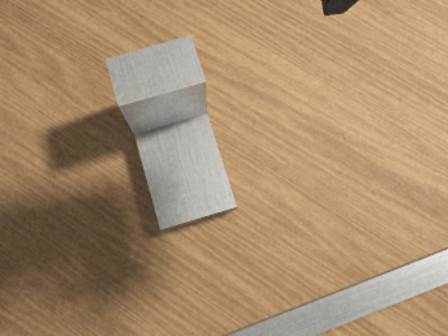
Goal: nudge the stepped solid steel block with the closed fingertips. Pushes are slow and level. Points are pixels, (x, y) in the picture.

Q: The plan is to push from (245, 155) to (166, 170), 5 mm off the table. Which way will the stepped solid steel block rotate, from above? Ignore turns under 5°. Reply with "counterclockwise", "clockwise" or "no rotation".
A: clockwise
